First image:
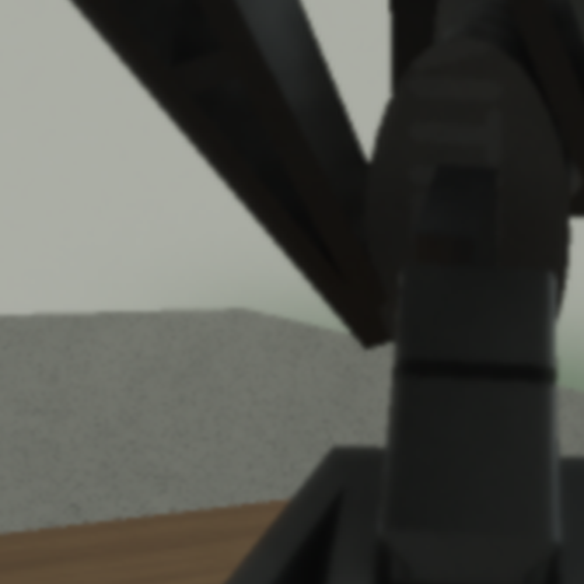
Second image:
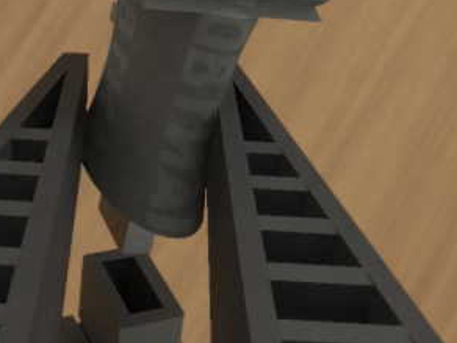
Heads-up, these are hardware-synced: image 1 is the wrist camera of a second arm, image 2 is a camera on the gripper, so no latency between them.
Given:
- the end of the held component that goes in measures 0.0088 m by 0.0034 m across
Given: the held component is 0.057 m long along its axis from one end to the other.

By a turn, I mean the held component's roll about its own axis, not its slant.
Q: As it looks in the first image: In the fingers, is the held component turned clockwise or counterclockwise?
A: Clockwise

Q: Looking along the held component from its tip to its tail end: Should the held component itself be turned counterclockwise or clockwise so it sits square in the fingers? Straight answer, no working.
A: Counterclockwise

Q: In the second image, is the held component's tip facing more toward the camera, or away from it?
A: Away
